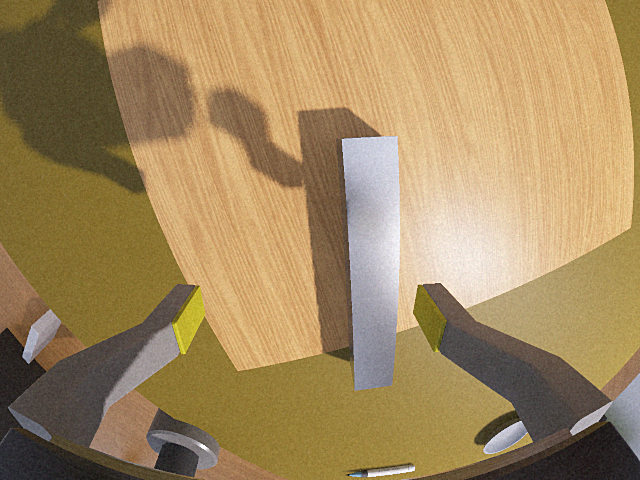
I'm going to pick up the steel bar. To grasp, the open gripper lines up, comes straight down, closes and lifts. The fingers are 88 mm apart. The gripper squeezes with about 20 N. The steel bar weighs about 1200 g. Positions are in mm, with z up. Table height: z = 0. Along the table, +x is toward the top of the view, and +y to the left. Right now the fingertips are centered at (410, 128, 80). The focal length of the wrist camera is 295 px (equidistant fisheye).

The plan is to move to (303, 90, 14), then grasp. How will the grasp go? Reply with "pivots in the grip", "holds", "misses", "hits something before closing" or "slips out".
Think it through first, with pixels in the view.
Open fingertips: (303, 372) and (412, 366)
Their height above the table: 14 mm
Way in: clear.
The fingers overlap it by 18 mm from their tips.
Width at the pads: 28 mm
Once gripped, the pads press on it head-on.
Weight: about 1200 g
Center of mass: (370, 278), 84 mm horizontally from the middle of where it's gripped
That's more twist than the pads can resist.
Answer: pivots in the grip
